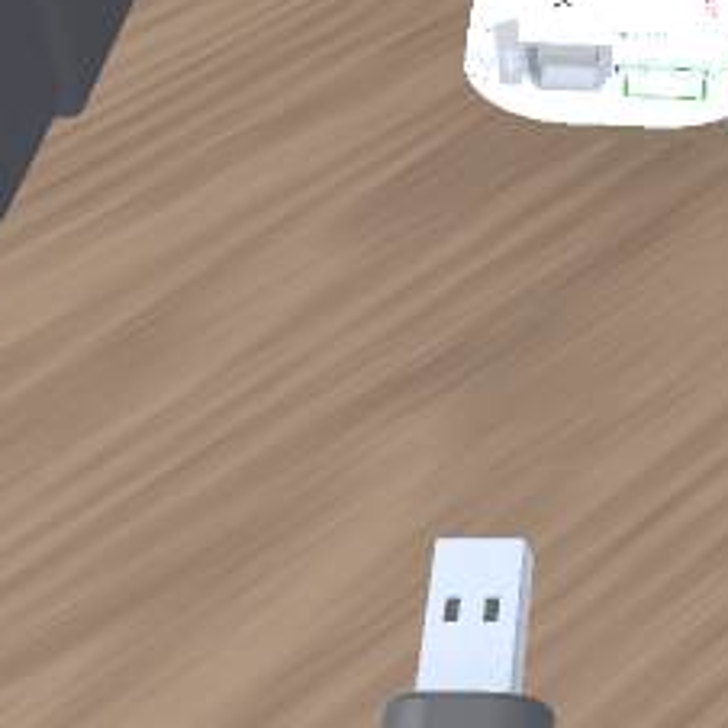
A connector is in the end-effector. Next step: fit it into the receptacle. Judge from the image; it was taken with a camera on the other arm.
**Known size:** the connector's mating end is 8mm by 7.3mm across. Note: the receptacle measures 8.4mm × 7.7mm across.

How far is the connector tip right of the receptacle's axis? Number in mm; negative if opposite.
-2.6
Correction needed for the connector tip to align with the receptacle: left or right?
Right
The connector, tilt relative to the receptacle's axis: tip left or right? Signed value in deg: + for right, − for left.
0.0
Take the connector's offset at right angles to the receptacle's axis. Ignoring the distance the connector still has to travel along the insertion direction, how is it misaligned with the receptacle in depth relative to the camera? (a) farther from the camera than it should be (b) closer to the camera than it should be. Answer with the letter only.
a
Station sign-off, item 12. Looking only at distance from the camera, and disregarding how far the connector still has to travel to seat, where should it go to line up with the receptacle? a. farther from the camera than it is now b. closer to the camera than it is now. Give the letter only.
b
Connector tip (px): (489, 550)
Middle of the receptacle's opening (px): (566, 67)
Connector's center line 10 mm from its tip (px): (474, 678)
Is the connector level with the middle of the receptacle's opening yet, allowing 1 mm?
No
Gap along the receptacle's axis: 45.9 mm
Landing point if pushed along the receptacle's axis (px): (539, 104)
